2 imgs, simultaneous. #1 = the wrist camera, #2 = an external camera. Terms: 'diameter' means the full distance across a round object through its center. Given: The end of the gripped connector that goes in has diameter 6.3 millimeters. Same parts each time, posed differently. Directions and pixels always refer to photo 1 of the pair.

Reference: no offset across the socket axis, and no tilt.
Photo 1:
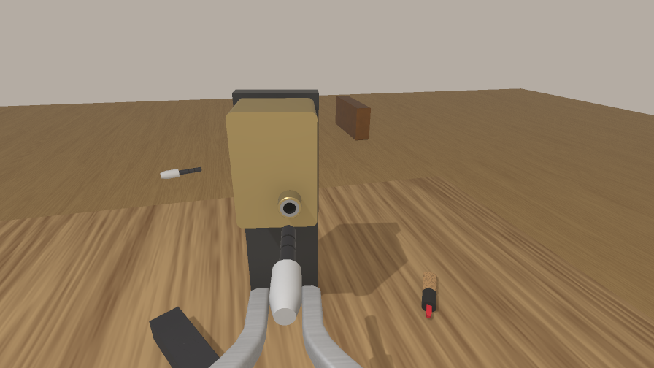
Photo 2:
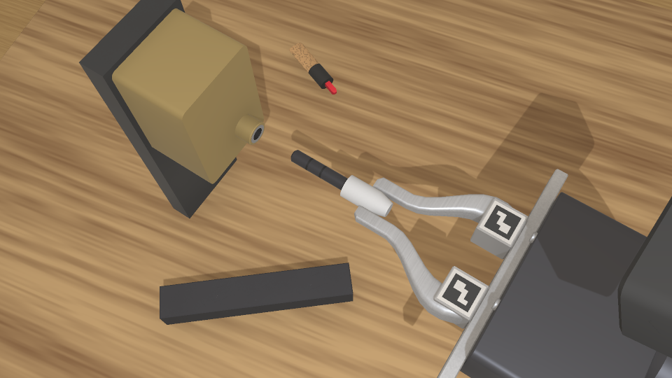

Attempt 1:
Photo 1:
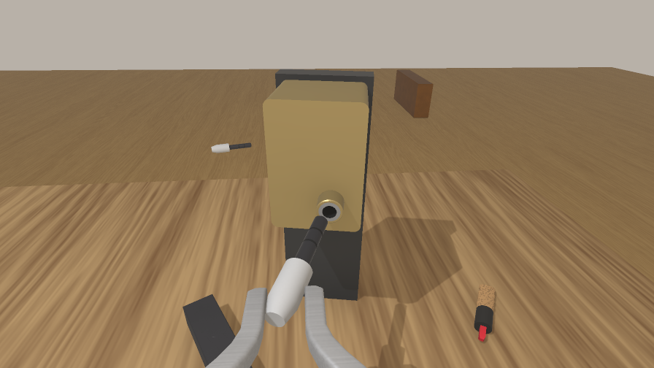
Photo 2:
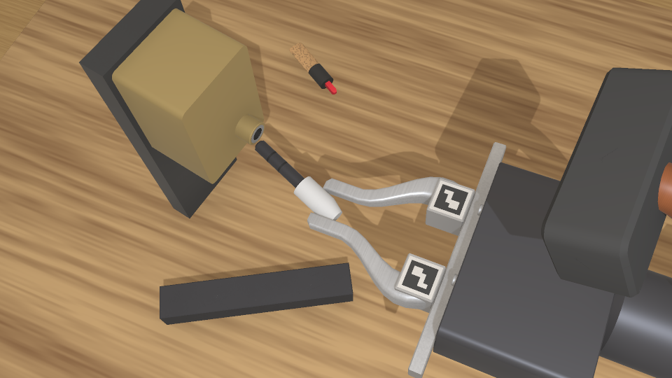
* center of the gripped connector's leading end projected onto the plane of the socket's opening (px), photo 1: [322, 217]
